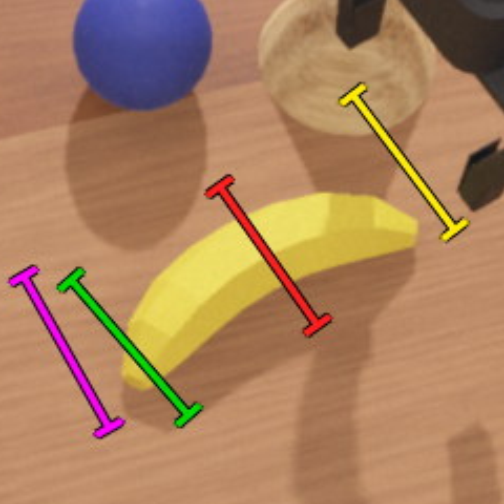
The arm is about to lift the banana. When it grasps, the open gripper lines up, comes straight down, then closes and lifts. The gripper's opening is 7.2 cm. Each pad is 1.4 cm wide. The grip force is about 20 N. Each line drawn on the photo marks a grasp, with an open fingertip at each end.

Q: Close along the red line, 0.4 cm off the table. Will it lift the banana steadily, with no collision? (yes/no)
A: yes
